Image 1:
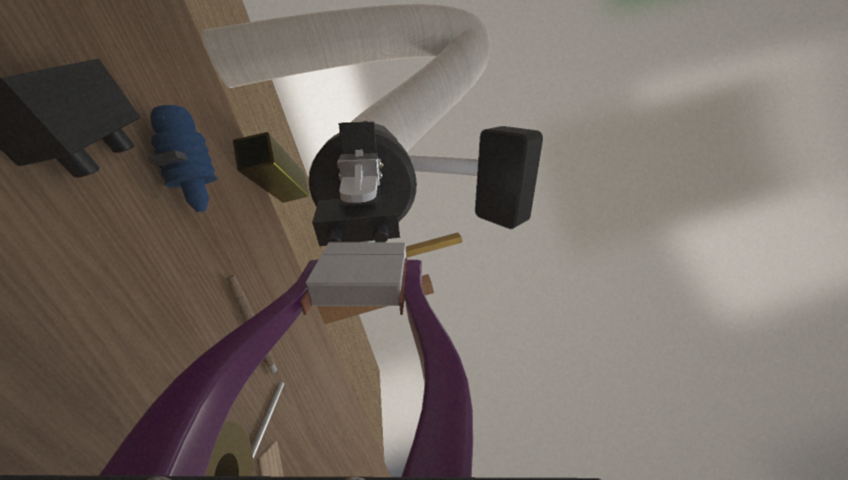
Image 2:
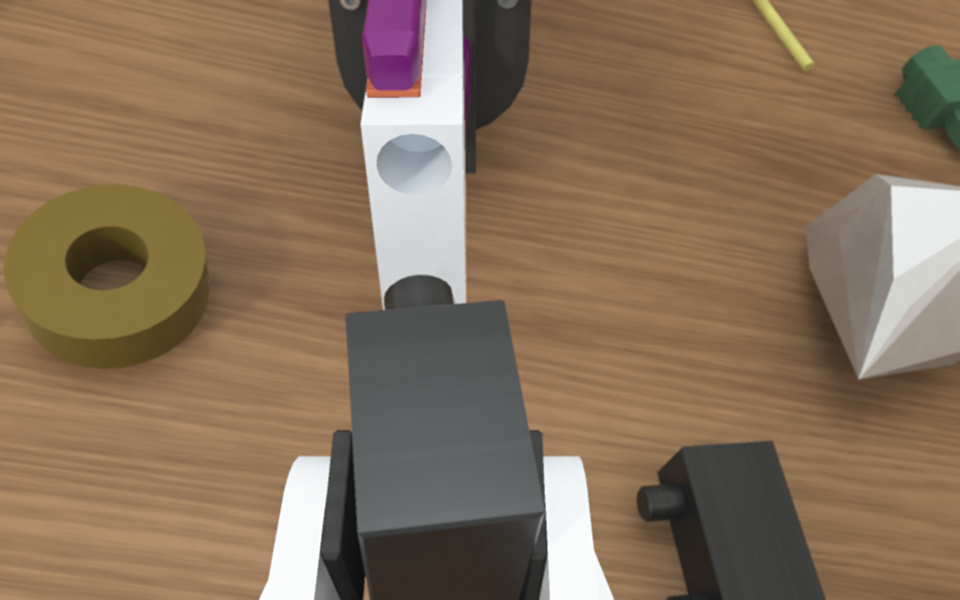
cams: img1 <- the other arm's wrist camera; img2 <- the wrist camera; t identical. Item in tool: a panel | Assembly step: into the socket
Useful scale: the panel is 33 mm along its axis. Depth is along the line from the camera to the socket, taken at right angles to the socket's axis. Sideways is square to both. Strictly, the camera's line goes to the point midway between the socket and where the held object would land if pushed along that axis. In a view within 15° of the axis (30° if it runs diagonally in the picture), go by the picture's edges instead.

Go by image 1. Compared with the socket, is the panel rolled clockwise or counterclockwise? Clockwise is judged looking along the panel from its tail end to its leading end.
Clockwise

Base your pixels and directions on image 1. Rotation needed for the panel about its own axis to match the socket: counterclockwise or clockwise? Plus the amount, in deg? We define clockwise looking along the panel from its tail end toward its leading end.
2° counterclockwise

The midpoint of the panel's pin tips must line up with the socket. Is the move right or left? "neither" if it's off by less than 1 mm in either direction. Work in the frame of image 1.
Right

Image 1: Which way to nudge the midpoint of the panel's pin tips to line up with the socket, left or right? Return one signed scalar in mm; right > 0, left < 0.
7.2

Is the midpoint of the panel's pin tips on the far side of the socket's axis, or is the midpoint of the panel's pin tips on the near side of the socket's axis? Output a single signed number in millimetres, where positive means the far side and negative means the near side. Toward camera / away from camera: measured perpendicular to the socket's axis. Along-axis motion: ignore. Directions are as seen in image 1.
3.1

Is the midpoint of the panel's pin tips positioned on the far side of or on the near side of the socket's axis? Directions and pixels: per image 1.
Far side

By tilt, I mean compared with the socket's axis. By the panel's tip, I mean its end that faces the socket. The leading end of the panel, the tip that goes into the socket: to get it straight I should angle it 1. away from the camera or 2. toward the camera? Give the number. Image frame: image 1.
2

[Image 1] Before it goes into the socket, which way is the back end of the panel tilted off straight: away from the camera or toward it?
The back end is tilted 4° toward the camera.

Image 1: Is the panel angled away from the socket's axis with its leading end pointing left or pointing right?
Right

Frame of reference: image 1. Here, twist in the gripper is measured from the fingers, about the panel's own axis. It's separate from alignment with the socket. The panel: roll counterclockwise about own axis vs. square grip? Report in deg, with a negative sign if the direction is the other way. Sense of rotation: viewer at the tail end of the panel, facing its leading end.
-3
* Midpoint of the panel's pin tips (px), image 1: (357, 240)
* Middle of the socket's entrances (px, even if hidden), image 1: (368, 253)
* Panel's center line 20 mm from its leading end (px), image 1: (358, 219)
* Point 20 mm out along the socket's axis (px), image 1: (374, 233)
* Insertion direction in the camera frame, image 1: [-0.01, 0.47, -0.88]
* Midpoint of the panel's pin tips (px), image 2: (418, 349)
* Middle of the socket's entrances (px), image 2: (419, 240)
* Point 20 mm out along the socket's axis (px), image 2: (413, 355)
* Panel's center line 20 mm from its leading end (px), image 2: (435, 493)
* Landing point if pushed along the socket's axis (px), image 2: (422, 282)
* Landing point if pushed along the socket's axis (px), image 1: (351, 253)

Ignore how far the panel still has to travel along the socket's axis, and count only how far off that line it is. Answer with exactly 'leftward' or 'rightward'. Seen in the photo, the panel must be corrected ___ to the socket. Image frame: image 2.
leftward
